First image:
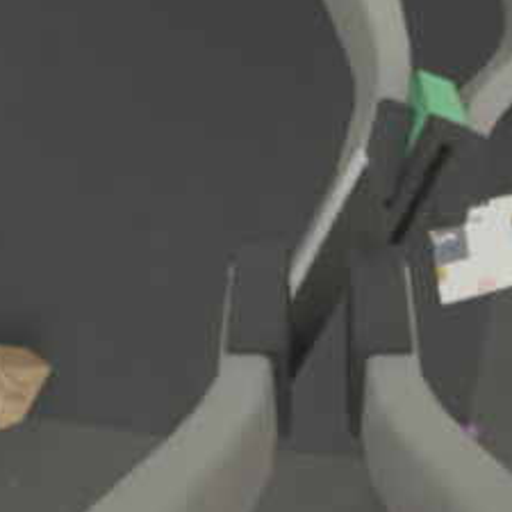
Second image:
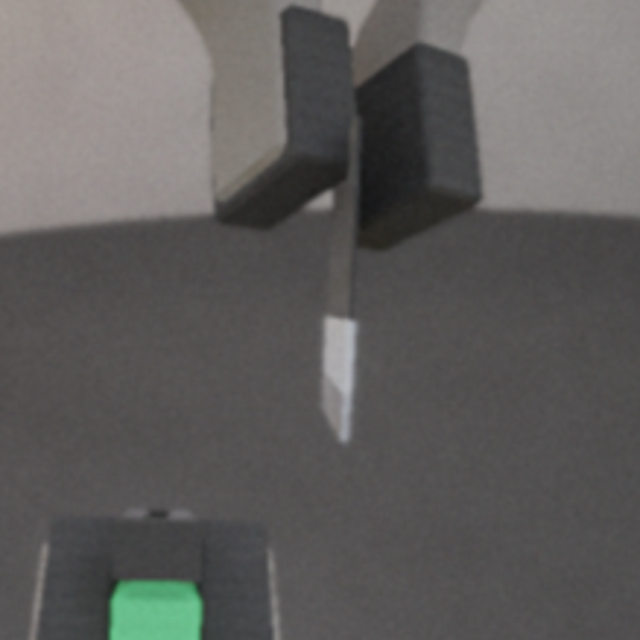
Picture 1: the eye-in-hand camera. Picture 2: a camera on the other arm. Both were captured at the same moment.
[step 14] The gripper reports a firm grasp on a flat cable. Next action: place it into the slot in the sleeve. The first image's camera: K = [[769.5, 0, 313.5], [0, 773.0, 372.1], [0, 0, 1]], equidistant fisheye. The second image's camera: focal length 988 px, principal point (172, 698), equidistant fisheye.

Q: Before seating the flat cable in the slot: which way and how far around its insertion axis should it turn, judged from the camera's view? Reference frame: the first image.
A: counterclockwise 6°
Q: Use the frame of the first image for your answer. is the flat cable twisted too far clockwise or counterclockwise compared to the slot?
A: clockwise
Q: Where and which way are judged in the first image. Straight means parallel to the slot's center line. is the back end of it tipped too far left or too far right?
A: right
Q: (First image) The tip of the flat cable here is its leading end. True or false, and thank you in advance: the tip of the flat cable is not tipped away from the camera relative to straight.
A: False
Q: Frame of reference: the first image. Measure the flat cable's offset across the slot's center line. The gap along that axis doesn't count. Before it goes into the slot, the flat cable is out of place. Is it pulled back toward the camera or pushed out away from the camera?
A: Pulled back
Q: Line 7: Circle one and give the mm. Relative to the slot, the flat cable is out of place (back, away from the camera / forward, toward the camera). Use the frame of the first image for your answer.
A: Forward, toward the camera, 7.3 mm
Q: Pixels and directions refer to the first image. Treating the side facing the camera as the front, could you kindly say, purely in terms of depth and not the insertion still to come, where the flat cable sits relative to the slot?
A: In front of it
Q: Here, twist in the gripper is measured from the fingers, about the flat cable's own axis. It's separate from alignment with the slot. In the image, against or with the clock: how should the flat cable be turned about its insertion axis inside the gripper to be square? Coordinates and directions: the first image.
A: against the clock
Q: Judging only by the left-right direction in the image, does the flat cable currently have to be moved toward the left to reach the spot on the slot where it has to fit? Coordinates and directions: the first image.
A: No
